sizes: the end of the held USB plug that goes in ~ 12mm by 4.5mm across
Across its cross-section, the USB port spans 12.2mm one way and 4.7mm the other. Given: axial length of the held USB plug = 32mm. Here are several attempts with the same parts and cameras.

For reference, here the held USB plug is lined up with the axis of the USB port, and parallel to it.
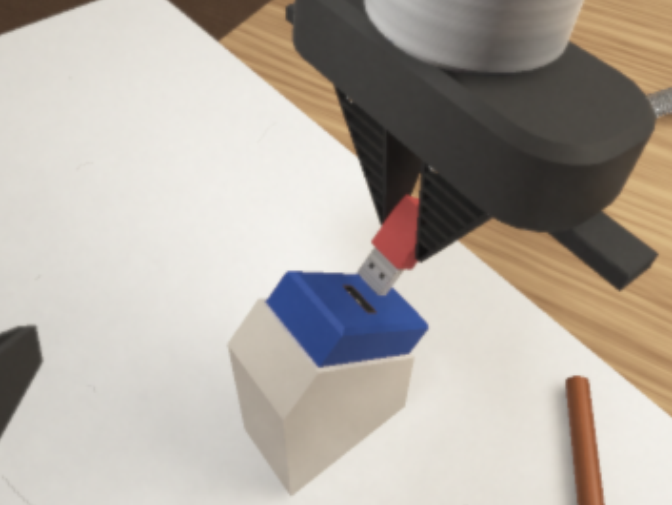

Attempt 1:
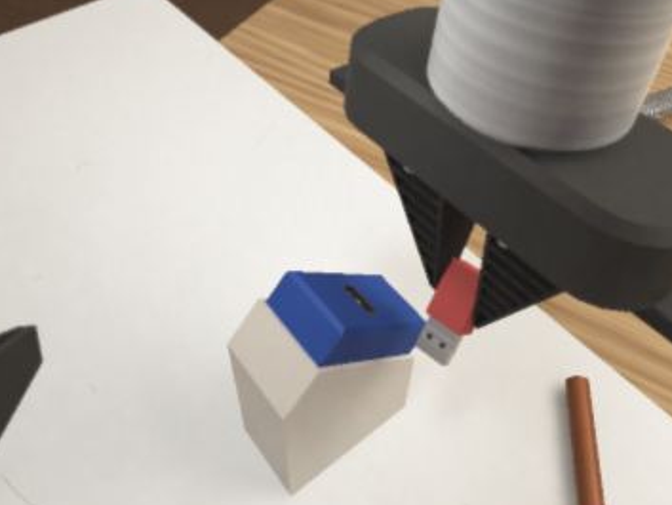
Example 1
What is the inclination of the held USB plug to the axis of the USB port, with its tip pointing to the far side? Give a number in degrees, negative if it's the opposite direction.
-5

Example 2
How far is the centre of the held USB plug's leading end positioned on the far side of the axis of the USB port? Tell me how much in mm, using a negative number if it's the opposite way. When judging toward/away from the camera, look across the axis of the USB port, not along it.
-3

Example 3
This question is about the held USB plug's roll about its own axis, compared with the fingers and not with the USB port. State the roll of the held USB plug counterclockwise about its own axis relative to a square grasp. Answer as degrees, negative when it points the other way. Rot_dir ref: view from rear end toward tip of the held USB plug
0
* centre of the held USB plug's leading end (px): x=431, y=355
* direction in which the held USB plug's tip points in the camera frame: [-0.44, 0.89, 0.09]

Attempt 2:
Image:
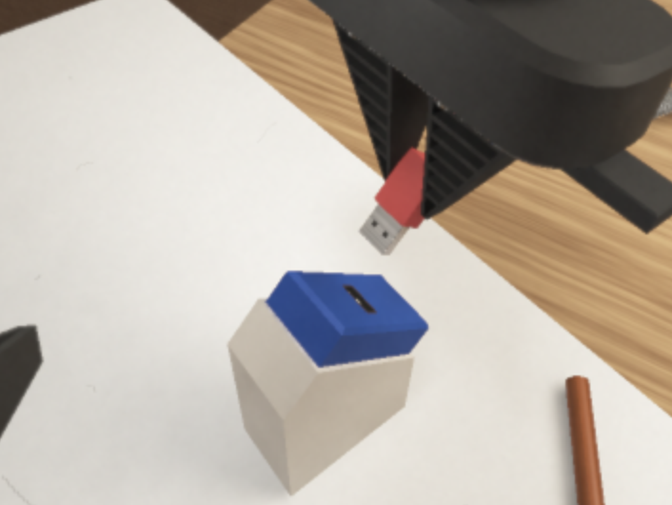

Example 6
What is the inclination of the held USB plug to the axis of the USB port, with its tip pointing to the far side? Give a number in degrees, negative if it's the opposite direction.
0

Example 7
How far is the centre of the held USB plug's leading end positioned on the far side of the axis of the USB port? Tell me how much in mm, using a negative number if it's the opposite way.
-11

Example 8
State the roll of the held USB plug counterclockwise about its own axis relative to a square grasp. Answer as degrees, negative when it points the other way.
0
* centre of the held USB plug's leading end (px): x=373, y=243
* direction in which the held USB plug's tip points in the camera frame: [-0.56, 0.80, 0.22]
